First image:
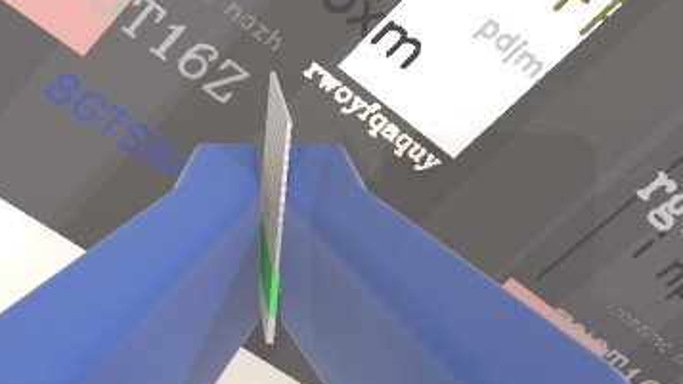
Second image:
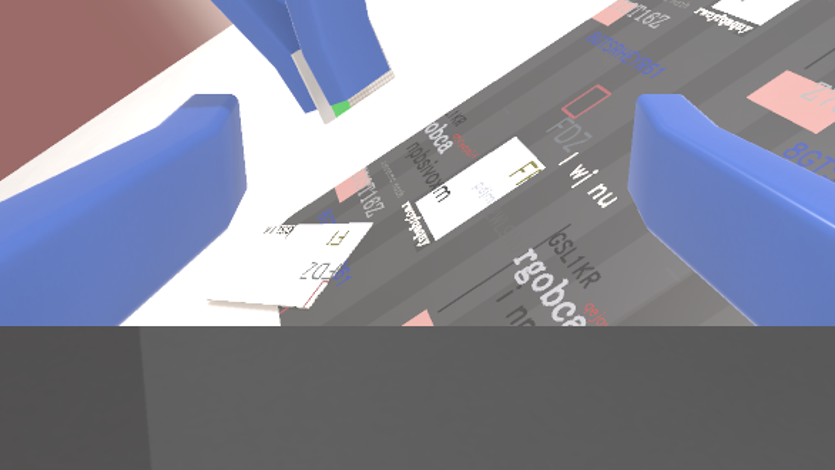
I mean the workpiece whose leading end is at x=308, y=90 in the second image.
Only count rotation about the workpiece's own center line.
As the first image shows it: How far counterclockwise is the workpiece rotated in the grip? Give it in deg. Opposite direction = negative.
5
